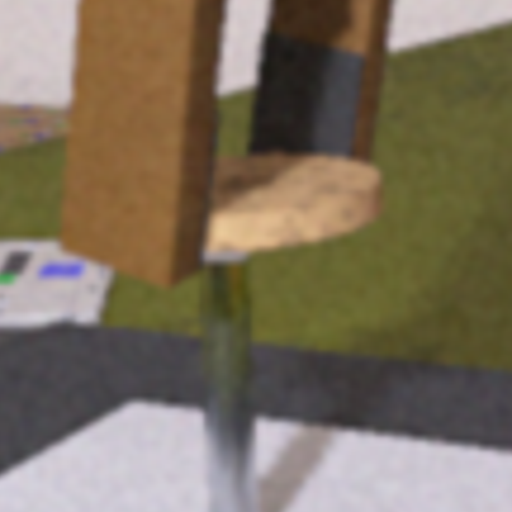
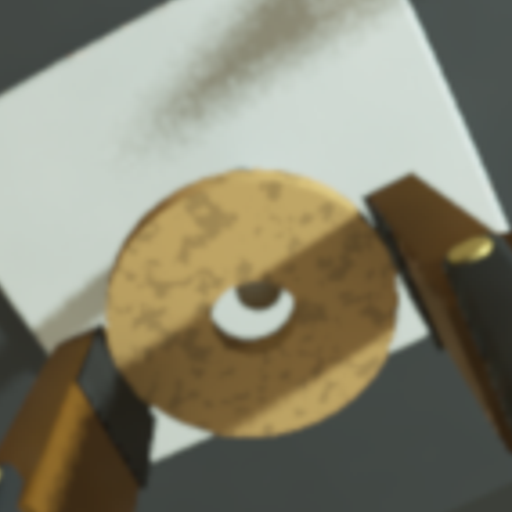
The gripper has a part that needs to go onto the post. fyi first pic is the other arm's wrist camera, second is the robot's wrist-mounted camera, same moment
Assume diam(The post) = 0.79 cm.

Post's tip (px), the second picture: [259, 290]
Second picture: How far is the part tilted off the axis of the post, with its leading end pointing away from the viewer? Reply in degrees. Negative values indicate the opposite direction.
-1
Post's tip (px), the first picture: [222, 255]
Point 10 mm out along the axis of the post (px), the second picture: [264, 321]
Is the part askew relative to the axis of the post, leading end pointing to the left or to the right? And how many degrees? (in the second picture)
Left, 1°
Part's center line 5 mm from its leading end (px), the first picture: [233, 185]
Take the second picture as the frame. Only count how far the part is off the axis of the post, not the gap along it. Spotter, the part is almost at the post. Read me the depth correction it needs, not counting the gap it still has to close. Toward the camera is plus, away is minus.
-2 mm
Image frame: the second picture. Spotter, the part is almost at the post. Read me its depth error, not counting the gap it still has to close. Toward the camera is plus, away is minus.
+2 mm
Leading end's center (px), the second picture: [251, 301]
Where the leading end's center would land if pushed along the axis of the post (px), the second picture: [248, 283]
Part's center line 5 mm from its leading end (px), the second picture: [254, 317]
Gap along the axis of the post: 6 mm
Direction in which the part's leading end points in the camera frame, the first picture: [0.06, 1.00, 0.07]
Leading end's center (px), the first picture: [235, 217]
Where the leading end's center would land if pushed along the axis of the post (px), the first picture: [236, 255]
